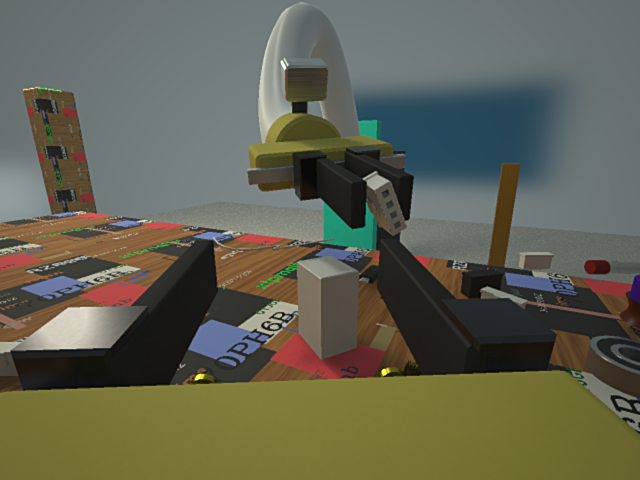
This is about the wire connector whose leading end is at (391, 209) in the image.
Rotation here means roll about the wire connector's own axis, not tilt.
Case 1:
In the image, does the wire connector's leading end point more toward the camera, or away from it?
Toward

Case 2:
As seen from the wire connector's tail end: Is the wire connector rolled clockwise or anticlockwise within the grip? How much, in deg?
Clockwise, 24 degrees

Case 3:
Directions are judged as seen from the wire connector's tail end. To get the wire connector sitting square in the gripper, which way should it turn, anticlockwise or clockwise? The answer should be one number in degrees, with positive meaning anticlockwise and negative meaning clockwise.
+24

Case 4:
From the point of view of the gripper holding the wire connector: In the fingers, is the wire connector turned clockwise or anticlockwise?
Clockwise

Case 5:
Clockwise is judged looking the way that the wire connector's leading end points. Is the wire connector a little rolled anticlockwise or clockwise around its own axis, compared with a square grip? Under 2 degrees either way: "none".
Clockwise
